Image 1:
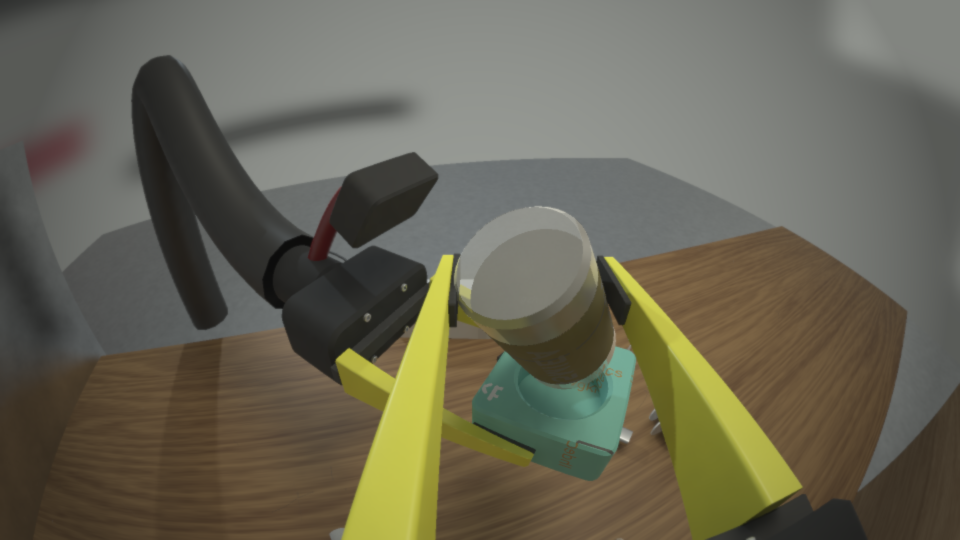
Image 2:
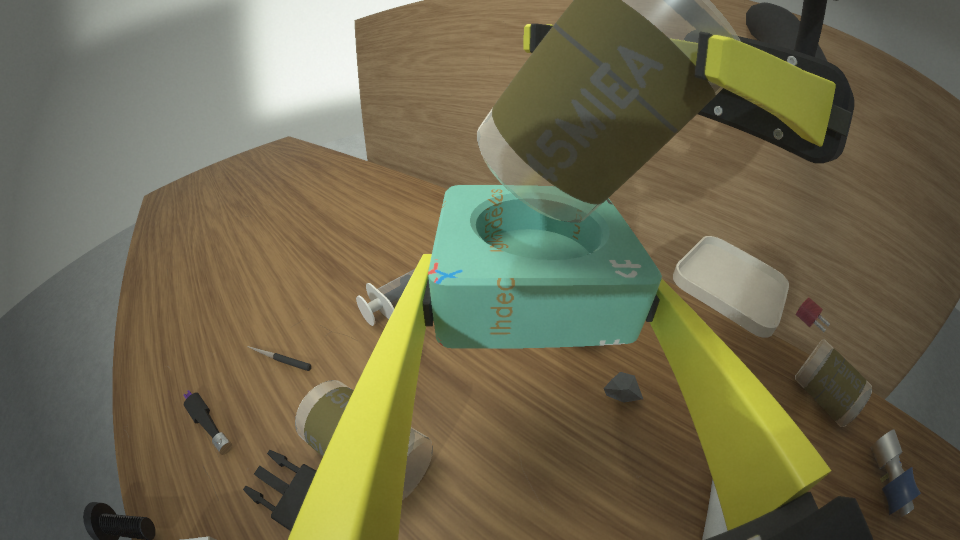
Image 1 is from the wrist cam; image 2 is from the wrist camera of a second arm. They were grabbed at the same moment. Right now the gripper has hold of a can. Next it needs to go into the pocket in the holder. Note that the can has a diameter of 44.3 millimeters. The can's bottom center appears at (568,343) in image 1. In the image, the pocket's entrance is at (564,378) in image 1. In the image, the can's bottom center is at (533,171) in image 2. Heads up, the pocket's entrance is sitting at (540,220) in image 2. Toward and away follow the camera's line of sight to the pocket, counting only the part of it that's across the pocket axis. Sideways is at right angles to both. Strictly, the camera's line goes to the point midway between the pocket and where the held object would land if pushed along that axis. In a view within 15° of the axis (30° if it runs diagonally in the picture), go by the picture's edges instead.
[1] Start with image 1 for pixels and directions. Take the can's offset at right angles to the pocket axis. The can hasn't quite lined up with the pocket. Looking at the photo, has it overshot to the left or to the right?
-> It has overshot to the left.

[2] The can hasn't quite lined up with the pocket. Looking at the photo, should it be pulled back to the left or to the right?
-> It should be pulled back to the right.

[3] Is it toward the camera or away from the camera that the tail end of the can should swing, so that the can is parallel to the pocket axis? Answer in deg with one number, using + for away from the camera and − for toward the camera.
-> 30

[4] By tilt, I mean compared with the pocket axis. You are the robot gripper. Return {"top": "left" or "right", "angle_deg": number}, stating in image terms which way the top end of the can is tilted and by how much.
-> {"top": "left", "angle_deg": 17}

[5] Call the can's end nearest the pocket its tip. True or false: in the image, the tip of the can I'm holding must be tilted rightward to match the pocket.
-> False

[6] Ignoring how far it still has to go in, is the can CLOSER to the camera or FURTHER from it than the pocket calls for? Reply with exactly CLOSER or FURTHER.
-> FURTHER

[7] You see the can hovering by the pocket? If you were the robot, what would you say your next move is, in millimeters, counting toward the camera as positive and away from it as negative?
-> +4.4 mm
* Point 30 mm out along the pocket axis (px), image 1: (576,332)
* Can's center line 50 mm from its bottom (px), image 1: (536,291)
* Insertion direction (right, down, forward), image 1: [-0.01, 0.86, 0.51]
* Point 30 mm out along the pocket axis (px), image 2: (547,136)
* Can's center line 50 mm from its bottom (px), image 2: (640,52)
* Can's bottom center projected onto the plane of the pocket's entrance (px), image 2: (529,223)
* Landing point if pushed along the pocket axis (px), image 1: (561,371)

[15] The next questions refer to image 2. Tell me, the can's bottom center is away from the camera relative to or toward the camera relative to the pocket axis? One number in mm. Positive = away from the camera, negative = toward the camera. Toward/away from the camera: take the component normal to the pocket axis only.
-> -3.3

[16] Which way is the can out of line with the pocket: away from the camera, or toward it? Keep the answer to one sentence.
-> It is out of line toward the camera.
